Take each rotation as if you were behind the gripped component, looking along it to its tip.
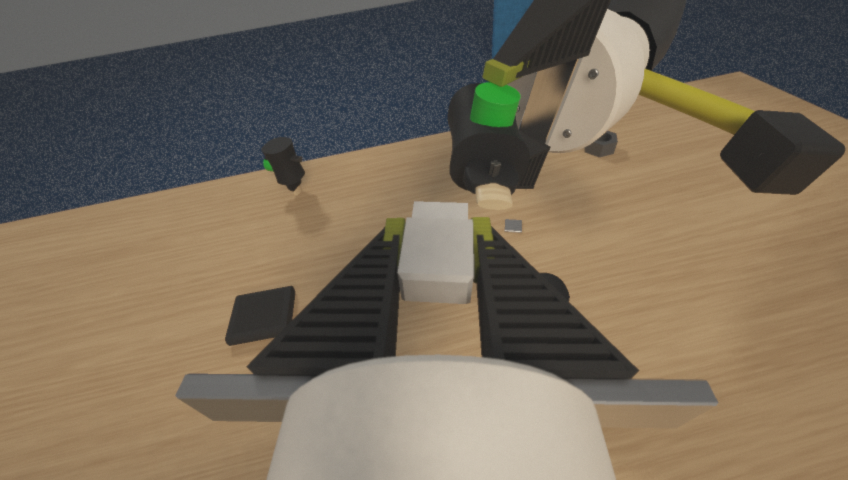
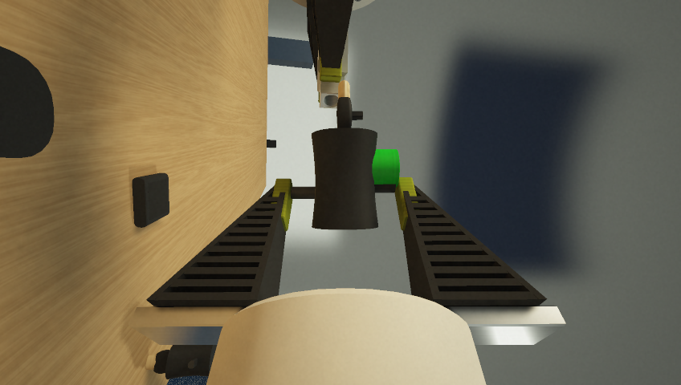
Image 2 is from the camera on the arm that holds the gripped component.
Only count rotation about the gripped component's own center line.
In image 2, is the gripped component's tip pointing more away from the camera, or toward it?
away
